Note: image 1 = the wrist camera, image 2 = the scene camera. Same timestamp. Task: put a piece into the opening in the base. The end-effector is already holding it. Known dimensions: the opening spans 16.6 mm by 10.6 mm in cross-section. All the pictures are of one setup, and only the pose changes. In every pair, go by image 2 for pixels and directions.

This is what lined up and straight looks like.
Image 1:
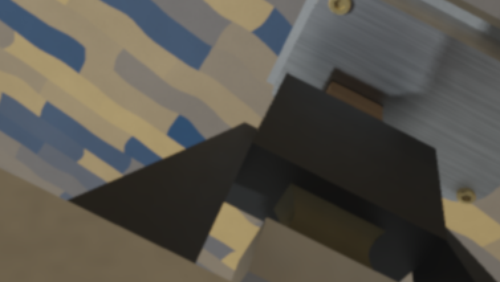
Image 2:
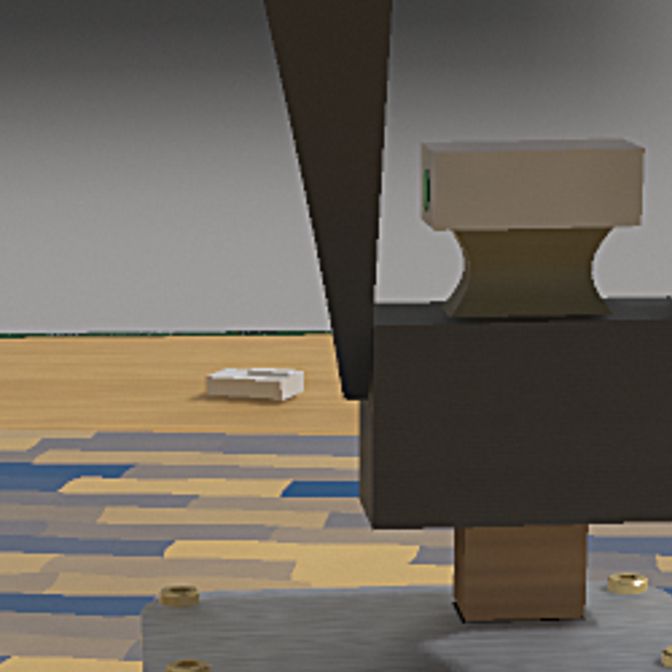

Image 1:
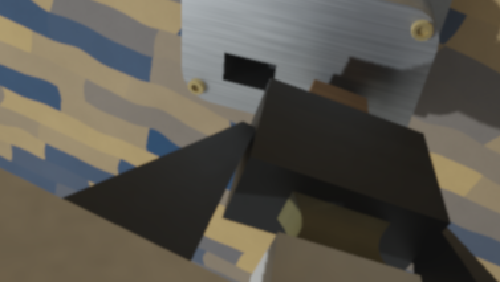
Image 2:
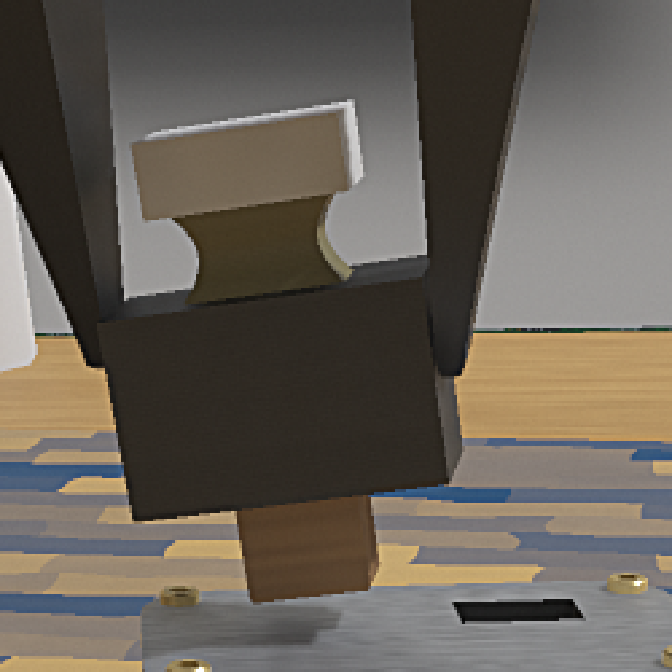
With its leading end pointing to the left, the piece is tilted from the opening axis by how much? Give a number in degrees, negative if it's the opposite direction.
-8

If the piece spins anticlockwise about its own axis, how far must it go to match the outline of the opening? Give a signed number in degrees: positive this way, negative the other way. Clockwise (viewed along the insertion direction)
+13

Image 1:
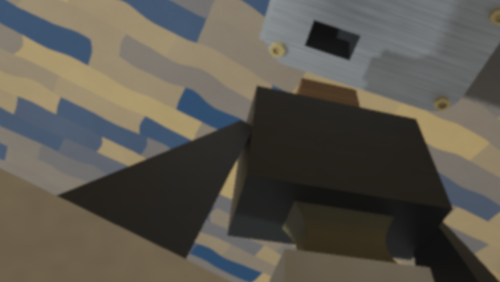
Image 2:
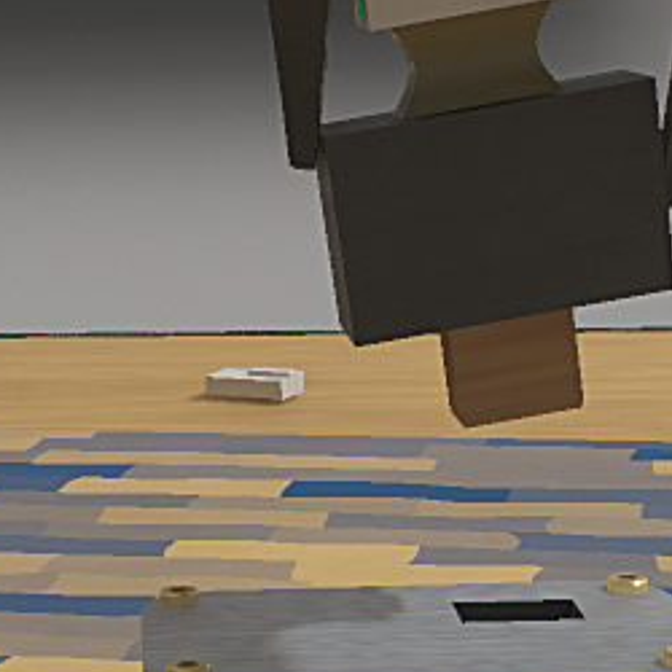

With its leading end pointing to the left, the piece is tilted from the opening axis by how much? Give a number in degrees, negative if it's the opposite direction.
-9

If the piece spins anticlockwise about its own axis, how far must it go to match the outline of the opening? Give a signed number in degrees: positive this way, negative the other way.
-1

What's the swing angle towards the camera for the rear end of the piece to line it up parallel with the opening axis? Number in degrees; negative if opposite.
-1

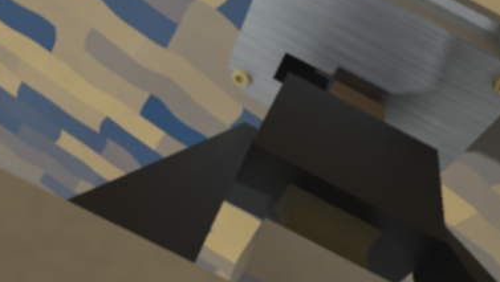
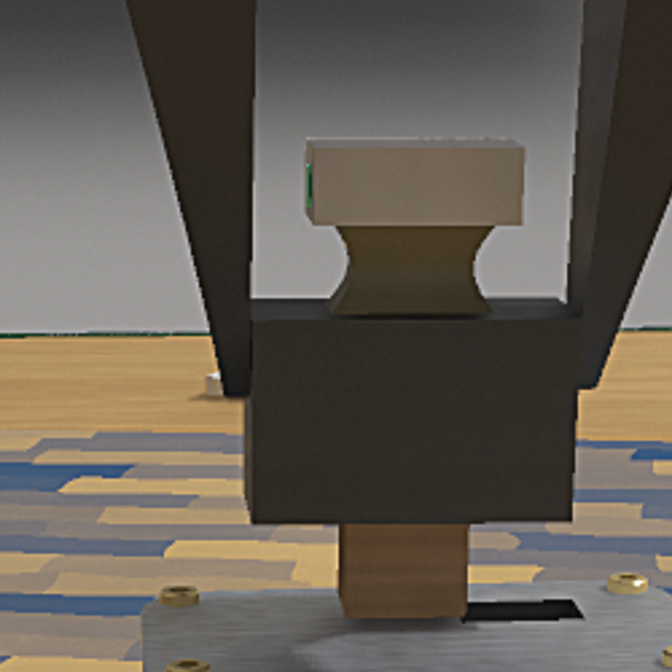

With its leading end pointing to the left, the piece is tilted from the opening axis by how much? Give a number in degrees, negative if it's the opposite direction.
+1

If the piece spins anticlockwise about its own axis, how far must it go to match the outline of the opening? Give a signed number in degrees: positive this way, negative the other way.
0

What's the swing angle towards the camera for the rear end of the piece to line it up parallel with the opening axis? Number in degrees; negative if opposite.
0

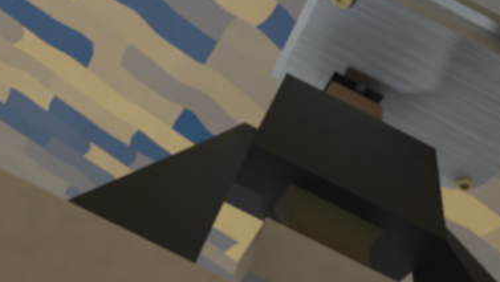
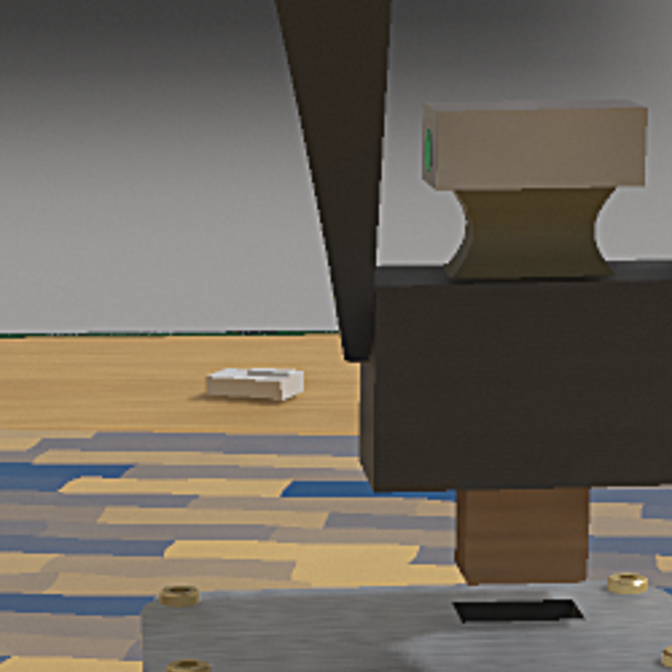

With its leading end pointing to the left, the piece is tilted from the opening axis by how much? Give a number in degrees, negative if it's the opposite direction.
0

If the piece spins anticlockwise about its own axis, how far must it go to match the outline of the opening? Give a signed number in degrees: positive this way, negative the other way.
0

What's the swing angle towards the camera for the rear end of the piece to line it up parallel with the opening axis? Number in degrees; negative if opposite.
0

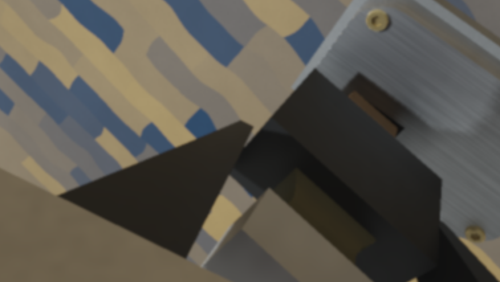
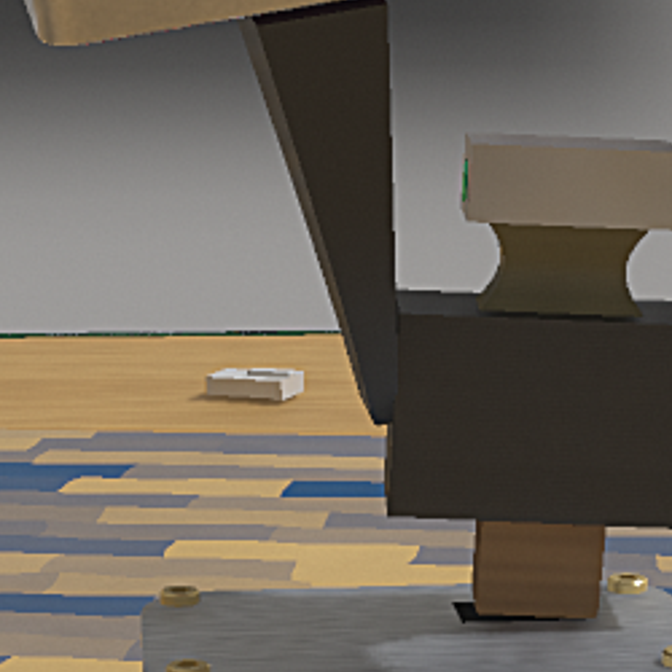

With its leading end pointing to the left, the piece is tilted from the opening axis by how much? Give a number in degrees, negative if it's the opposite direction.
+3

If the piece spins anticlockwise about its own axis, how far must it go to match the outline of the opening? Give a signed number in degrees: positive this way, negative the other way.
+4

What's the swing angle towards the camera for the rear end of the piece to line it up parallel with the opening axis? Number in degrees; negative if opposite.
-1
